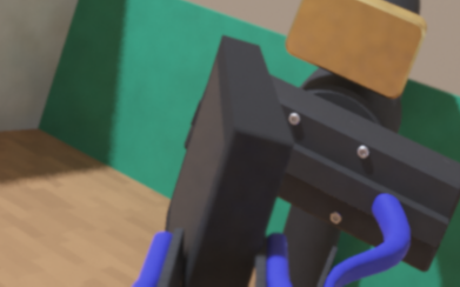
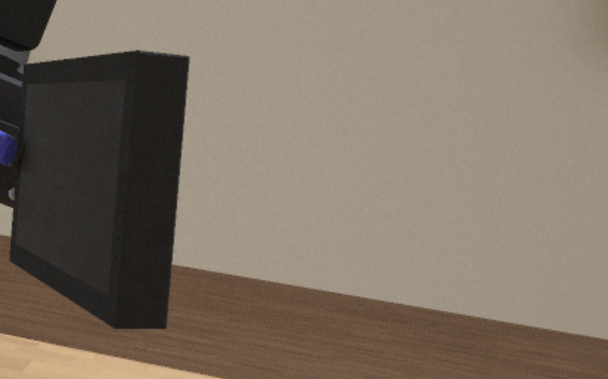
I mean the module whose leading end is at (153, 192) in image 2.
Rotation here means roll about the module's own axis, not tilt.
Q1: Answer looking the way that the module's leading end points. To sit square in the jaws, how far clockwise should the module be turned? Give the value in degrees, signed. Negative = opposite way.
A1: -17
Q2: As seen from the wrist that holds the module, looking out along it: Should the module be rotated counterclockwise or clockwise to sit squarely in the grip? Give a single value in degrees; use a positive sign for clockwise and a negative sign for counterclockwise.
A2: -17
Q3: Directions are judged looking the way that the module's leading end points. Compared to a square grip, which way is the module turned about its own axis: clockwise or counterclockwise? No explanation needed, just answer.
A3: Clockwise
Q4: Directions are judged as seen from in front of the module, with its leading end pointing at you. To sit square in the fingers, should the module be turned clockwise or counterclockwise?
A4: Clockwise
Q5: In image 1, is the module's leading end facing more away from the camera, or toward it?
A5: Away
